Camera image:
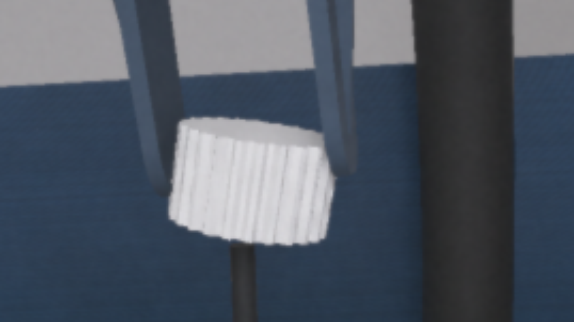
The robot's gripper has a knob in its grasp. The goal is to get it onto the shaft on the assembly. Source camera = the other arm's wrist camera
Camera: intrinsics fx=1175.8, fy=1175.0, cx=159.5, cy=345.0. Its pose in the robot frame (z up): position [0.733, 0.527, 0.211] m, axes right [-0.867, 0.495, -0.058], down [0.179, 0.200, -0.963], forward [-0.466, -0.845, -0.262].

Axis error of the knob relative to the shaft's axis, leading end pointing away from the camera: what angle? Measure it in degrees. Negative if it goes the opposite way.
3
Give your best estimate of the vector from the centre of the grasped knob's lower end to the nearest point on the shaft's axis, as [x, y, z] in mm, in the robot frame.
[1.2, -0.3, 0.0]
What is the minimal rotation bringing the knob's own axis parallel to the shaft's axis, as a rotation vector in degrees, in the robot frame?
[8, 7, 0]
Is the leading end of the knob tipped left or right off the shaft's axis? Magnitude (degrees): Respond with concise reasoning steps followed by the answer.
Leading end at (246, 224)
10 mm back along its center line: (253, 177)
If it were straight, that would be at (245, 176)
The difference has a component of 8.4 px right
At about 4.78 px/mm, that's 8.4 / 4.78 = 1.8 mm
Its back end leans asin(1.8 / 10) = 10° that way, so its leading end points left
Answer: Left, 10 degrees
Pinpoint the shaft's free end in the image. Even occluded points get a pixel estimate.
(242, 244)
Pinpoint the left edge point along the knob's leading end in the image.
(174, 214)
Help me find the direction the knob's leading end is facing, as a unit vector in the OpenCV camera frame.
[-0.11, 0.94, 0.32]
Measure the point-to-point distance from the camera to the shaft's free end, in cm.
25.2 cm
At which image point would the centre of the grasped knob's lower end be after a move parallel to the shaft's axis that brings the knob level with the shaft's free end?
(247, 244)
